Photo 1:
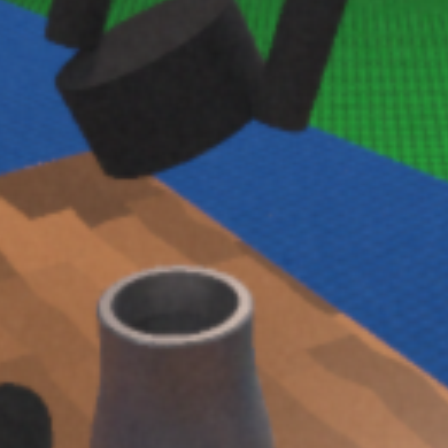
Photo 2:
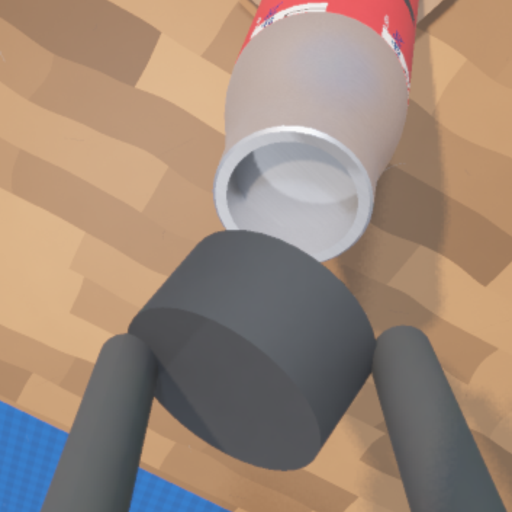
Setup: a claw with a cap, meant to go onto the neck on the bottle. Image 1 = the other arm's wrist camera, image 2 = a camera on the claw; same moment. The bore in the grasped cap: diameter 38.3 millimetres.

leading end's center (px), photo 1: (187, 126)
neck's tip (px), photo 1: (175, 302)
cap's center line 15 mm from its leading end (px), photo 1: (156, 64)
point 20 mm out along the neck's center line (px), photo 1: (171, 226)
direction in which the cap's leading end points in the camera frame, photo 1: [0.43, 0.76, 0.49]
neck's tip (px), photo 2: (291, 201)
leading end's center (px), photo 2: (279, 314)
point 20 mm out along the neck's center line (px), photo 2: (278, 251)
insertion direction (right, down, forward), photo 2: [0.21, -0.65, 0.73]
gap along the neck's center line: 44 mm
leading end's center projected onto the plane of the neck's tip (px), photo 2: (308, 193)
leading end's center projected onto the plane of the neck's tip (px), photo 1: (194, 301)
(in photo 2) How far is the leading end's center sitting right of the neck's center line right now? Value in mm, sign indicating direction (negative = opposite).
+3
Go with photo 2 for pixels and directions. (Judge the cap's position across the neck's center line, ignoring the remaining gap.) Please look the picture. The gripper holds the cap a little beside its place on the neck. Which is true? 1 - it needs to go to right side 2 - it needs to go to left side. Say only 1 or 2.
2
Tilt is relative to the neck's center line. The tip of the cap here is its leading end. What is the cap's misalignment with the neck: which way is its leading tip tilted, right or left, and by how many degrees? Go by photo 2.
Right, 20 degrees
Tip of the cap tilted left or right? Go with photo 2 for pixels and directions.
Right
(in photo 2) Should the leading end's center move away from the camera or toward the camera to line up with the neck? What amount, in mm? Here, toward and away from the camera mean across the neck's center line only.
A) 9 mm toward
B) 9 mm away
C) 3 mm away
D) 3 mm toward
C
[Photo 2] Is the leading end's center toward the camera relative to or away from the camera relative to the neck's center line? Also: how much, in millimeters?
3 mm toward
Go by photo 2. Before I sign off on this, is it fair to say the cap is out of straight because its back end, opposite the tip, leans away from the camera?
Yes
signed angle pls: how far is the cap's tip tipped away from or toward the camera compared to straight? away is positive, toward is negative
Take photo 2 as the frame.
-15°
